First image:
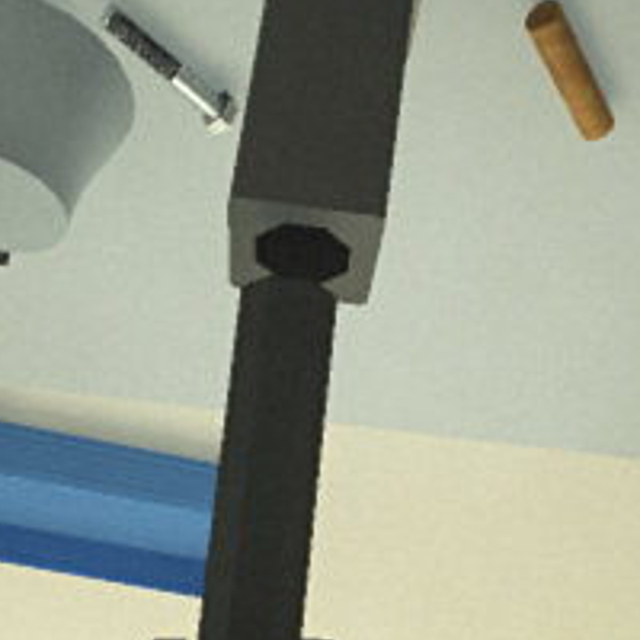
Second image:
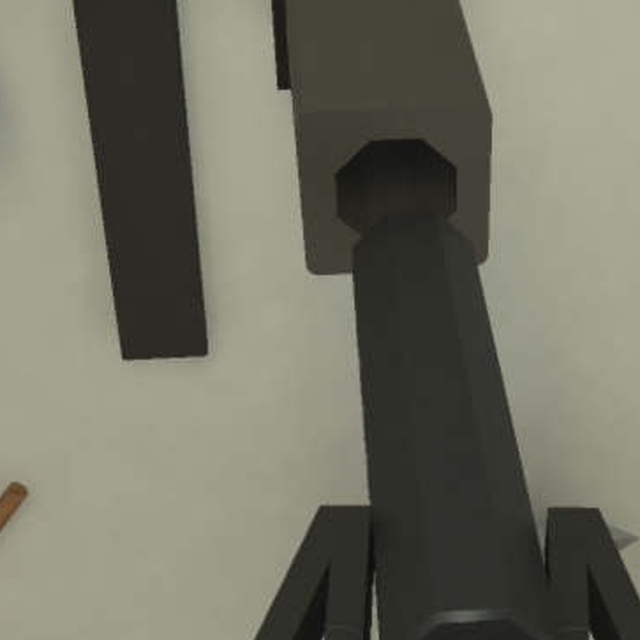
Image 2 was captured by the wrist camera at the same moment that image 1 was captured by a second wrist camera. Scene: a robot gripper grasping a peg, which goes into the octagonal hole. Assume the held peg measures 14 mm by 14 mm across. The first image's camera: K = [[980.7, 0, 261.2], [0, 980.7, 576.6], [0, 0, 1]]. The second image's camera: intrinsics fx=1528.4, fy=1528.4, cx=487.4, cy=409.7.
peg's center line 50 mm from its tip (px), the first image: (249, 637)
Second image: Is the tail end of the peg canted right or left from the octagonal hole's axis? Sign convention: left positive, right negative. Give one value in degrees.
1
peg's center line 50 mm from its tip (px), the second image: (449, 522)
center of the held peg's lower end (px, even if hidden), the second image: (412, 264)
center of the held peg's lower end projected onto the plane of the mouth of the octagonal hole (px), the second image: (404, 218)
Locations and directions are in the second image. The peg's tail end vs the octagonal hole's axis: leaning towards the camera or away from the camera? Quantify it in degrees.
towards, 7°
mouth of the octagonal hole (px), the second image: (396, 192)
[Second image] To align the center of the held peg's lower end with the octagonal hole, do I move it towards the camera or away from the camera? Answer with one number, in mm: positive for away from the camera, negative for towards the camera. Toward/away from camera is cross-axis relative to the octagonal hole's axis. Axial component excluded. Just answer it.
-4
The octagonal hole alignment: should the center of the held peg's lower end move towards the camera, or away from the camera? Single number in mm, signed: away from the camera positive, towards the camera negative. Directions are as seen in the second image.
-4
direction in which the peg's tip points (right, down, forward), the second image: [-0.11, -0.54, 0.83]
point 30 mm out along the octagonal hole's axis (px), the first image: (274, 434)
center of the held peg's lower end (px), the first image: (289, 297)
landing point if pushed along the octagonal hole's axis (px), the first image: (298, 239)
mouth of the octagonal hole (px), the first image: (302, 255)
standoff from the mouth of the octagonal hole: 10 mm
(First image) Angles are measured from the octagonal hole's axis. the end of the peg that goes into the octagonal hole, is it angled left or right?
left
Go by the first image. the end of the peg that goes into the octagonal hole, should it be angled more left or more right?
right
